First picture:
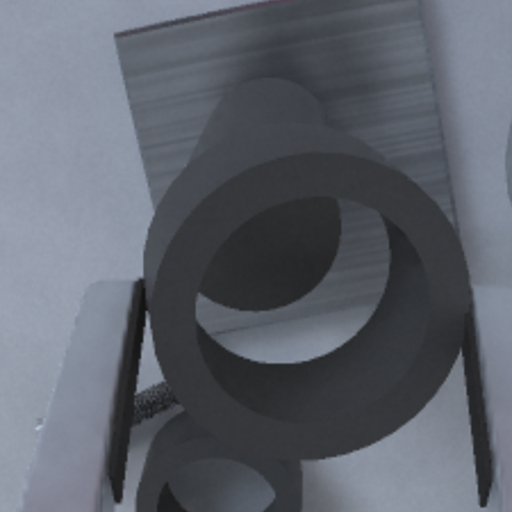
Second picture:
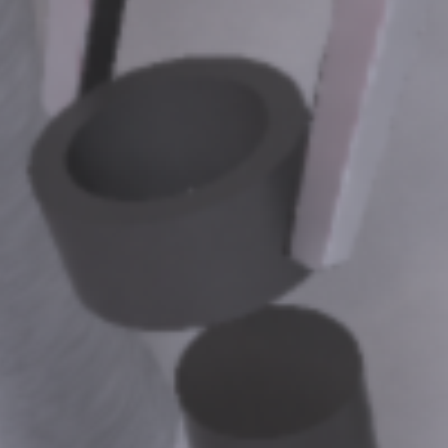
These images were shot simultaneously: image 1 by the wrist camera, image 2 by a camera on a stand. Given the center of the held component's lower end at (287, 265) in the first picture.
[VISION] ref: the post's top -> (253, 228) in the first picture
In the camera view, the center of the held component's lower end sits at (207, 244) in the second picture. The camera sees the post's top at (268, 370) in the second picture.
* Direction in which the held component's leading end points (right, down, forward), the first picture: [-0.25, -0.37, 0.90]
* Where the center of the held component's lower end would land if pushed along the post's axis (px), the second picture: (232, 360)

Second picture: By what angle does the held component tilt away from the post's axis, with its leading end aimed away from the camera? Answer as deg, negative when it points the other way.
-9

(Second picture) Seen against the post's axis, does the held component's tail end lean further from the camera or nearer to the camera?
Further

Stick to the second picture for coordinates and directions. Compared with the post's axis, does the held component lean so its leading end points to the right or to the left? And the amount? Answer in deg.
Right, 6°

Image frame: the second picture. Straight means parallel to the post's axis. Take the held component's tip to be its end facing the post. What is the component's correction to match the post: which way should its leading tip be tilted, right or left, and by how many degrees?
Left, 6 degrees
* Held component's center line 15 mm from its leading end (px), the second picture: (171, 149)
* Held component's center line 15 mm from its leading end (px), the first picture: (311, 308)

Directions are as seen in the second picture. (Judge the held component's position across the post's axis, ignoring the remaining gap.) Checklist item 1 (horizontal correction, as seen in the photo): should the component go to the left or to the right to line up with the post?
Right

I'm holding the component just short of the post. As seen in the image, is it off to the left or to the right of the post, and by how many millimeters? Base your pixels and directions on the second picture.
To the left, 4.2 mm
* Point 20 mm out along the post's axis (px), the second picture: (245, 261)
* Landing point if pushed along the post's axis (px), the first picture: (290, 218)
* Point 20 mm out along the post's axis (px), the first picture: (245, 273)
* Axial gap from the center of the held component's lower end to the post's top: 21.0 mm

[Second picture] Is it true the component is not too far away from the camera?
No

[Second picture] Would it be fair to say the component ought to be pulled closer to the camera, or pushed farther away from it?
pulled

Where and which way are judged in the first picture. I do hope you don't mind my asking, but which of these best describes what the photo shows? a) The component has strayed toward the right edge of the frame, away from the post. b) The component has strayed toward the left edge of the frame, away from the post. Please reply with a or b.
a

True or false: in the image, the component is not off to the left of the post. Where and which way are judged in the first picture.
True
